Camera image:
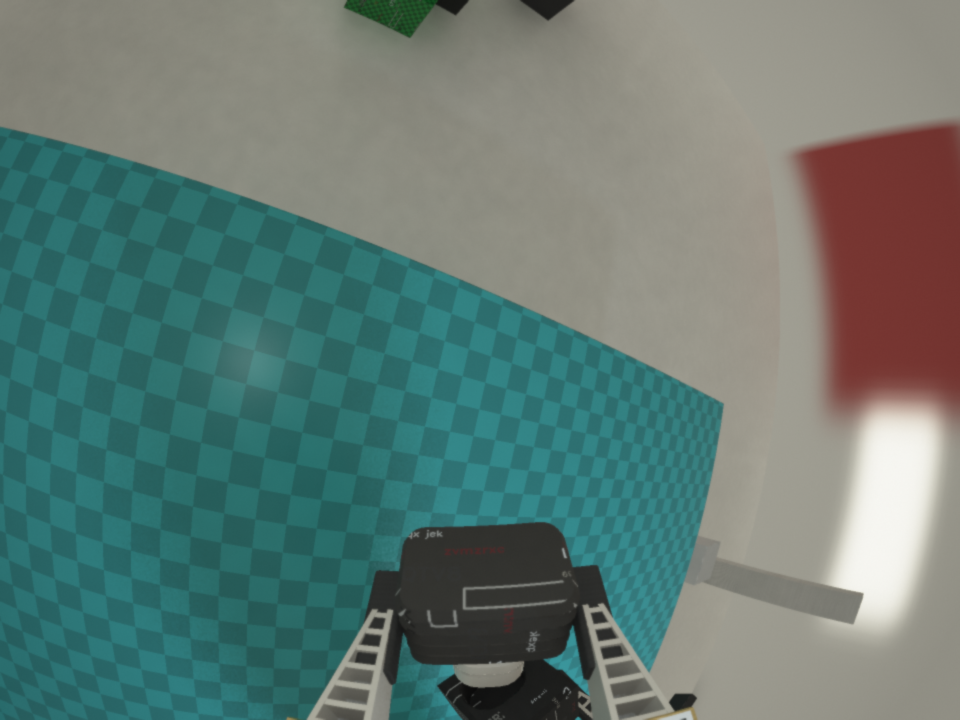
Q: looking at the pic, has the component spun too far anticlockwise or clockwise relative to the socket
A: clockwise
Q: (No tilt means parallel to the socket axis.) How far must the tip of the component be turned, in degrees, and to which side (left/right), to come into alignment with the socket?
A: 8 degrees, right
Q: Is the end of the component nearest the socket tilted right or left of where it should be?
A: left
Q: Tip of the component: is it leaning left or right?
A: Left.
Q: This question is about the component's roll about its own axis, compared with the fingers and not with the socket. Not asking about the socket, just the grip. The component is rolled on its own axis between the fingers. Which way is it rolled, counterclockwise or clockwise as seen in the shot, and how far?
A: Counterclockwise, 2°
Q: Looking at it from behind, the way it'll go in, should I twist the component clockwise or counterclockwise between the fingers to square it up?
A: clockwise
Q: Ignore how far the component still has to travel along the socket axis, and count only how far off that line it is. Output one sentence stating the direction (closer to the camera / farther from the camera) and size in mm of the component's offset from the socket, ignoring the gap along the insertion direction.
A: The component is 2.6 mm farther from the camera.
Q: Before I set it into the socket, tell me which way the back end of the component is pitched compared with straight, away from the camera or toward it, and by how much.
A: Toward the camera by 5°
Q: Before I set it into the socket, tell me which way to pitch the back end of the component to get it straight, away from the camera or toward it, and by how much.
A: Away from the camera by 5°
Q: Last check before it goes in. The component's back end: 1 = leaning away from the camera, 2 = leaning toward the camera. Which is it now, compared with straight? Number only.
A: 2
